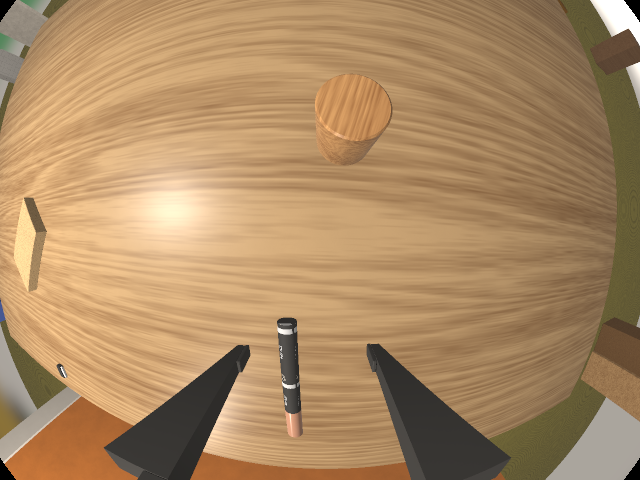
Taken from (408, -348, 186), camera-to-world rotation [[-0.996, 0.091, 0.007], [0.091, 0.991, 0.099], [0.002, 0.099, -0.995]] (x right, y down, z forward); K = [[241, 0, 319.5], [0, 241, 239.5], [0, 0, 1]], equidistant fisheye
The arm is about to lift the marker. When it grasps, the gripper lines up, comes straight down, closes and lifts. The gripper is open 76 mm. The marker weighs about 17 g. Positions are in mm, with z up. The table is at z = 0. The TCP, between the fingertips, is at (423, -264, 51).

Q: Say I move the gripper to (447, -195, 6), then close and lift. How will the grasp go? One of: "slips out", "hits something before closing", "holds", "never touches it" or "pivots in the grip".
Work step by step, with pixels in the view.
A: Open fingertips: (253, 386) and (333, 387)
Their height above the table: 6 mm
Way in: clear.
The fingers overlap it by 10 mm from their tips.
Width at the pads: 15 mm
Once gripped, the pads press on it head-on.
Weight: about 17 g
Center of mass: (291, 387), 3 mm horizontally from the middle of where it's gripped
The pads can hold that.
Answer: holds

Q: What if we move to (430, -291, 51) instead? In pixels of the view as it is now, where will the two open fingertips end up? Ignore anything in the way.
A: (231, 314) and (353, 314)

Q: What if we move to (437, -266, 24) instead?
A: (241, 330) and (341, 330)

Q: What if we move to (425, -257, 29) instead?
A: (256, 343) and (358, 342)
